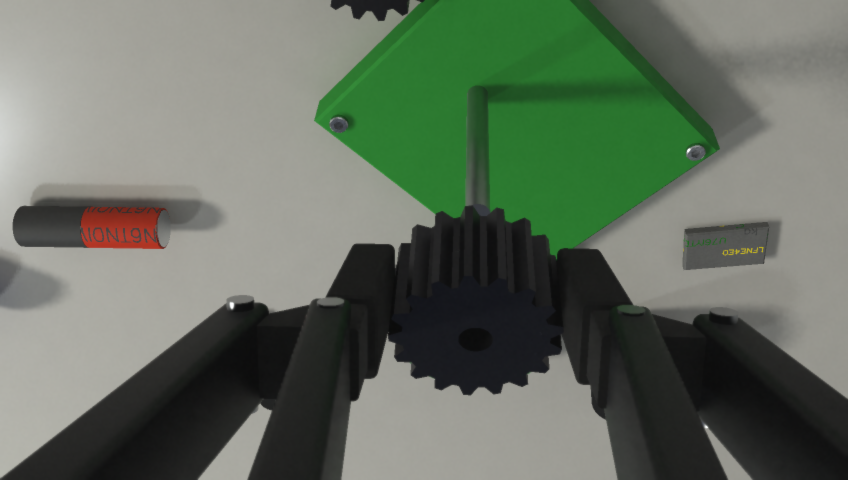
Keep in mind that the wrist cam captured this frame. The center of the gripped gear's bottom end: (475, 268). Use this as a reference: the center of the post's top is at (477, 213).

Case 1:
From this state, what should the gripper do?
It's lined up and straight, so slide it straight on.

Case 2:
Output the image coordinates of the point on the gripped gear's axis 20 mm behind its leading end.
(475, 334)

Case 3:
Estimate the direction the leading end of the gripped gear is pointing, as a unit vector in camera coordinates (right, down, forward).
[0.04, -0.65, 0.76]

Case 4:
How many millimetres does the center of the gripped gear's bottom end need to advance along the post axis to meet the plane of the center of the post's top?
19 mm

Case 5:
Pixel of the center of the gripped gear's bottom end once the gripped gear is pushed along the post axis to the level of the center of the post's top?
(475, 213)
